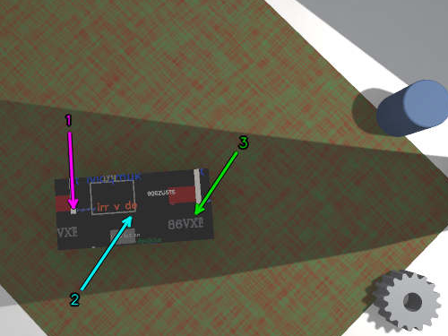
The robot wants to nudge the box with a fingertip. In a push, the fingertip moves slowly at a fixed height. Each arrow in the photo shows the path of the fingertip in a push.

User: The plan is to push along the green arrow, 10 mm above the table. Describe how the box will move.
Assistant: It slides, and turns clockwise by about 20° (seen from above).

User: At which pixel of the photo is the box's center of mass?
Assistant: (135, 208)

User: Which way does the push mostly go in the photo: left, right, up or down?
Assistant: down

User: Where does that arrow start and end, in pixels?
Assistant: From (236, 153) to (196, 213)
